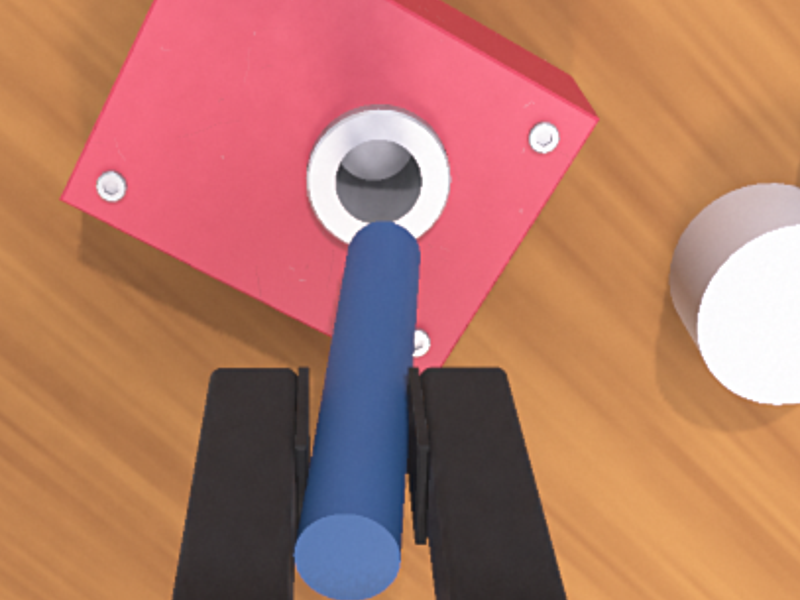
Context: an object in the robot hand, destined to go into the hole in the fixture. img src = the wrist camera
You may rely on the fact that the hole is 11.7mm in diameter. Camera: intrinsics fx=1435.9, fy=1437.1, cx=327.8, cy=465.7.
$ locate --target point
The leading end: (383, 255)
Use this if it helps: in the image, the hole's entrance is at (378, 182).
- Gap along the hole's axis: 11.6 mm

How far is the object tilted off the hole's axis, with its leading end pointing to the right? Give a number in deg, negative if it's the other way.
5

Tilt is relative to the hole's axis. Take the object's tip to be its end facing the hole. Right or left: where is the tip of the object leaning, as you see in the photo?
right
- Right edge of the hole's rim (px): (422, 177)
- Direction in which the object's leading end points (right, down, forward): [0.08, -0.52, 0.85]
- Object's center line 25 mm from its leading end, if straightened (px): (391, 331)

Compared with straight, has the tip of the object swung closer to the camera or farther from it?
closer

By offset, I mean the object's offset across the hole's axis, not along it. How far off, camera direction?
6.0 mm too far from the camera.

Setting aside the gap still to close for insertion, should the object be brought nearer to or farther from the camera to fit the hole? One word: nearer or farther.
nearer
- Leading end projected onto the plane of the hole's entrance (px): (380, 226)
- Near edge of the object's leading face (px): (379, 221)
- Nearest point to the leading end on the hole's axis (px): (381, 210)
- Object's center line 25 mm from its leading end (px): (373, 343)
